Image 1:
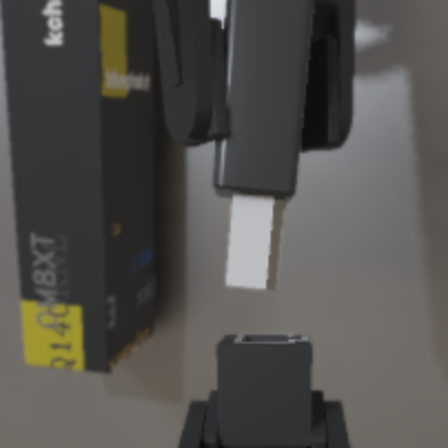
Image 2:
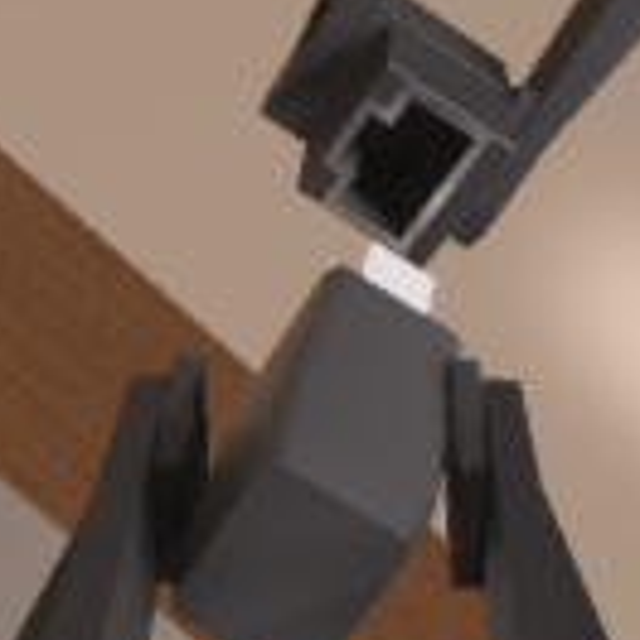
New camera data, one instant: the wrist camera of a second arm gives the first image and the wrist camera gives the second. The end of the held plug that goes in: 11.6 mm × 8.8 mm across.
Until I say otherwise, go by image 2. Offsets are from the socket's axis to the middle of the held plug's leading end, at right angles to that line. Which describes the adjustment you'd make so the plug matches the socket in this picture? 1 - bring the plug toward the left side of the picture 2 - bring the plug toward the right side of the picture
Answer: 2
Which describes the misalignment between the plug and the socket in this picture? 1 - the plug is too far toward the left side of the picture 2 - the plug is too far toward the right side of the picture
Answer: 1
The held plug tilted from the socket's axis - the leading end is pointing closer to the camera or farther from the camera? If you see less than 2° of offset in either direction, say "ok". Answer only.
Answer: farther
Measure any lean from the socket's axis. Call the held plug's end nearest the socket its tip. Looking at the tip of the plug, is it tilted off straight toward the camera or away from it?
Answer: Away
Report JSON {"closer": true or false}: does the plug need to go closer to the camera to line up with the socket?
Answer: {"closer": true}
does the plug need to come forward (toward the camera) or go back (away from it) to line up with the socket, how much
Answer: forward, 10.8 mm
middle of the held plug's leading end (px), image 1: [245, 287]
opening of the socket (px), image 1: [265, 338]
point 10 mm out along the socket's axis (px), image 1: [265, 274]
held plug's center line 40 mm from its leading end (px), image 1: [266, 35]
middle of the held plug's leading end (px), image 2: [370, 309]
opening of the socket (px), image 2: [405, 170]
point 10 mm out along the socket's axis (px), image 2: [403, 210]
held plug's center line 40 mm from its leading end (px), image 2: [308, 513]
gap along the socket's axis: 7.8 mm
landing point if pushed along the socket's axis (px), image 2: [373, 275]
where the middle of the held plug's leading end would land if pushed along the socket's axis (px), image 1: [245, 332]
